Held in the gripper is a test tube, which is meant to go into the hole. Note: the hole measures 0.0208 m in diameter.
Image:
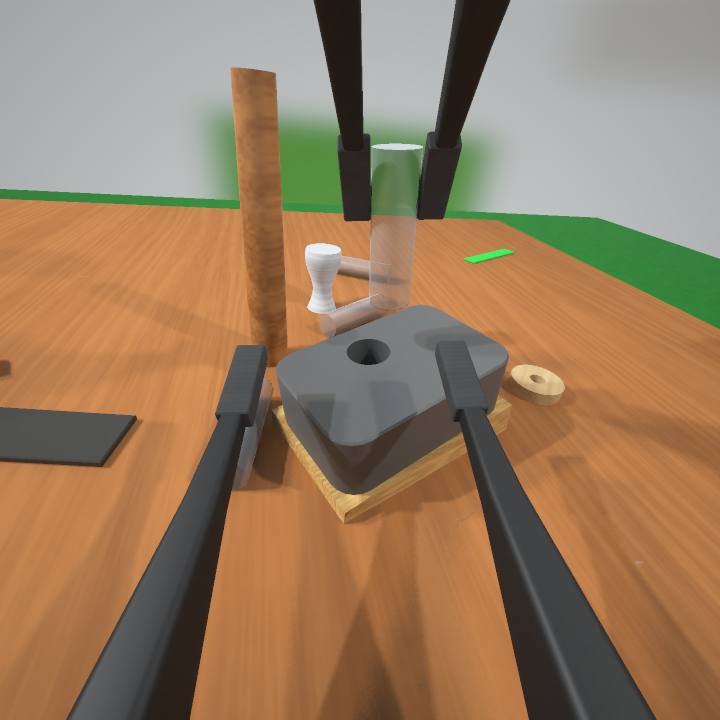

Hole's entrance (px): [368, 351]
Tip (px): [389, 302]
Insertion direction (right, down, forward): [0.02, 0.79, 0.61]
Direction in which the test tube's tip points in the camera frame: [0.00, 0.81, 0.59]
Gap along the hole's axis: 23.5 mm
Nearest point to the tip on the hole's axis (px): [368, 307]
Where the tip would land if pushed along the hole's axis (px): [387, 345]
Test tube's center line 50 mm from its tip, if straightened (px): [393, 179]
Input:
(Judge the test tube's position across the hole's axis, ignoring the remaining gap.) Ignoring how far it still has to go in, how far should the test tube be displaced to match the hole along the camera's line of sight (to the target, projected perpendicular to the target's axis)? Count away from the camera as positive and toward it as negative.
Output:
-5.3 mm
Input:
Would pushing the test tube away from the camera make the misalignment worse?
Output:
Yes
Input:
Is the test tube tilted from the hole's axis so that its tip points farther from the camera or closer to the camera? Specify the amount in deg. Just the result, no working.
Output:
Closer, 2°
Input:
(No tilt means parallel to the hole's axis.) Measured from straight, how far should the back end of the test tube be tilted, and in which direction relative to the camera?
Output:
2°, toward the camera
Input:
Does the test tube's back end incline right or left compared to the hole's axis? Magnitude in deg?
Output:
Right, 1°
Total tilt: 2°
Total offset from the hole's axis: 10.6 mm
